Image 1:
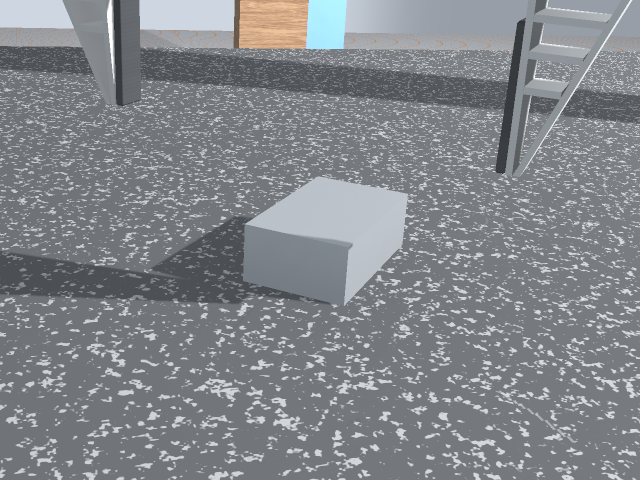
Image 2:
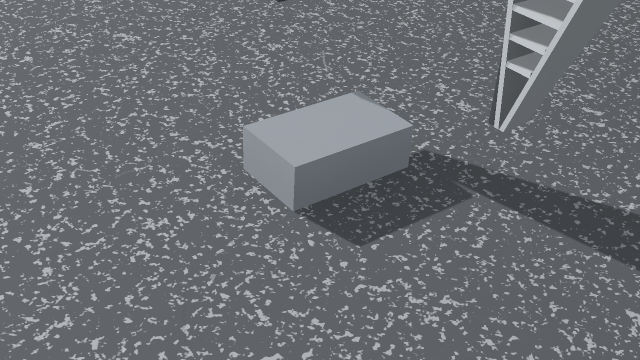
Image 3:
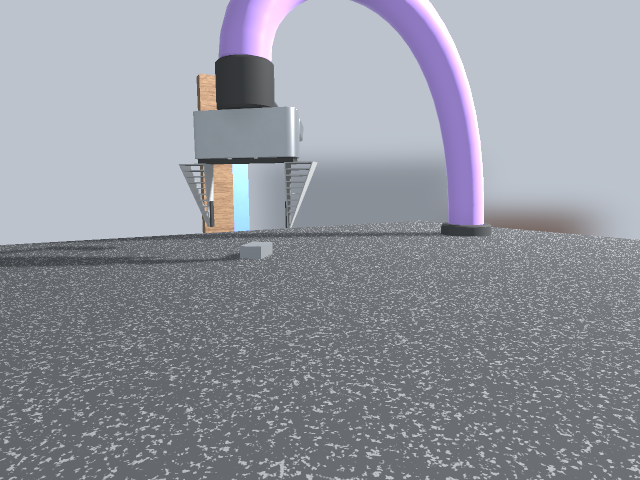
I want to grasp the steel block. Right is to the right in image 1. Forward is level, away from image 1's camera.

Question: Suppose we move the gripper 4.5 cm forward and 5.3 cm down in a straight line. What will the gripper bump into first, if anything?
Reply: The table
